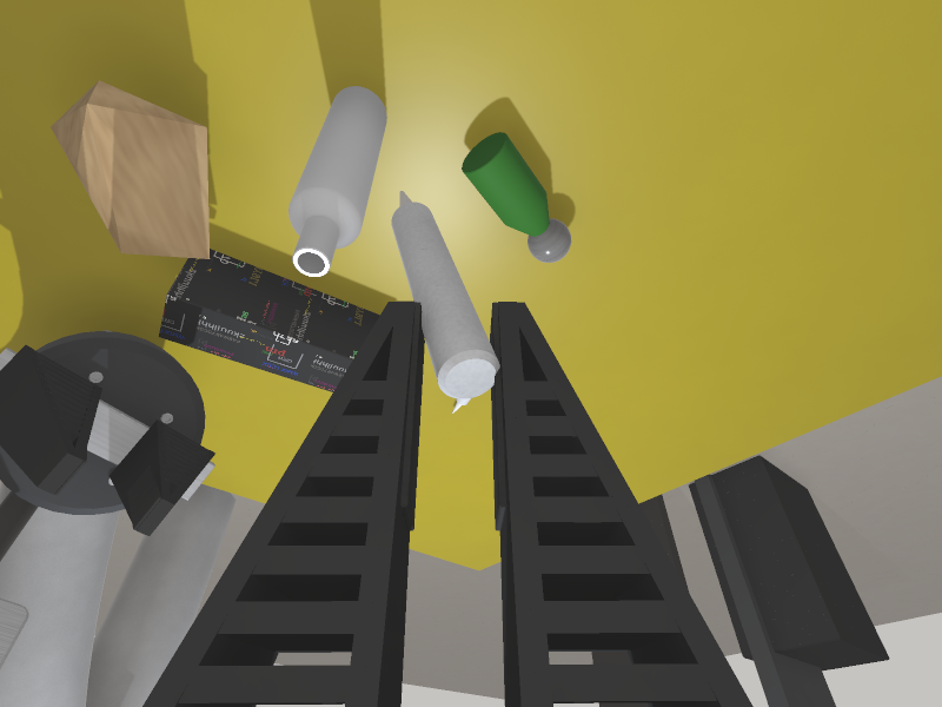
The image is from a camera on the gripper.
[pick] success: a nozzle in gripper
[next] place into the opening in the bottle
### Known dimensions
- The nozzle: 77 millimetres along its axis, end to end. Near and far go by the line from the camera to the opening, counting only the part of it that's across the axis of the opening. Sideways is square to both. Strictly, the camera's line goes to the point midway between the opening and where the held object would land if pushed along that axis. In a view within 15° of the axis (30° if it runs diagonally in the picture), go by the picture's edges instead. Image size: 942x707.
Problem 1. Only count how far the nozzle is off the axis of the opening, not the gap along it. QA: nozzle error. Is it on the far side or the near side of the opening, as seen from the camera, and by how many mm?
Near side, 42.9 mm

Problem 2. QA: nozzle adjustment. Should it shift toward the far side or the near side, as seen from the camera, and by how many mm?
Far side, 42.9 mm

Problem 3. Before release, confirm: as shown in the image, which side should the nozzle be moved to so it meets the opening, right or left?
Left

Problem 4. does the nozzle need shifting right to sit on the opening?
no

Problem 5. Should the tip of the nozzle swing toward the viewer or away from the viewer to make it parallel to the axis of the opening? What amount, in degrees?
toward, 13°

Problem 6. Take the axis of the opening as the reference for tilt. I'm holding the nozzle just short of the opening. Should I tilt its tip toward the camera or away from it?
Toward the camera.

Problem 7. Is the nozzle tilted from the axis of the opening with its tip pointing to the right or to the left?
left
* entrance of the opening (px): [311, 263]
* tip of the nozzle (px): [401, 192]
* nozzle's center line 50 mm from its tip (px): [437, 290]
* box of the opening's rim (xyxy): [297, 252, 324, 273]
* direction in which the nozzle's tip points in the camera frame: [-0.24, -0.61, 0.75]
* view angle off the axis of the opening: 41°
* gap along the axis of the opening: 1.20 cm
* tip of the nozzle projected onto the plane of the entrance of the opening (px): [405, 170]
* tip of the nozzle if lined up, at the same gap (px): [303, 286]
